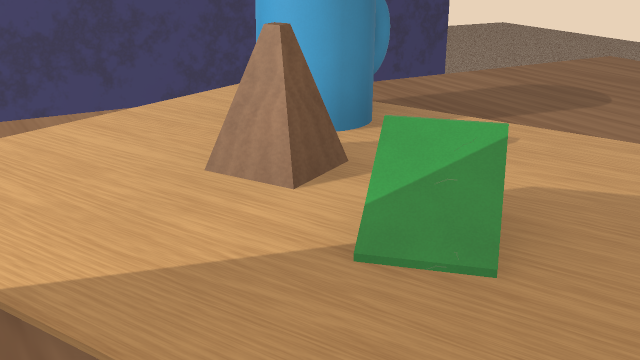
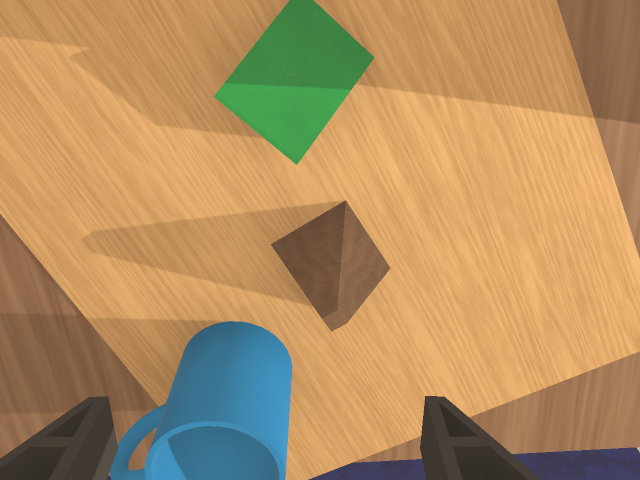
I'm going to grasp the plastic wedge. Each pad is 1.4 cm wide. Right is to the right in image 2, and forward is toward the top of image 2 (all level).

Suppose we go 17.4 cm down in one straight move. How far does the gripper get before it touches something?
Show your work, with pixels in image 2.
Path of the gripper's tip: (268, 422) to (296, 163)
Height above the table: 19.8 cm to 2.3 cm
Nothing is in the way.
Answer: All the way
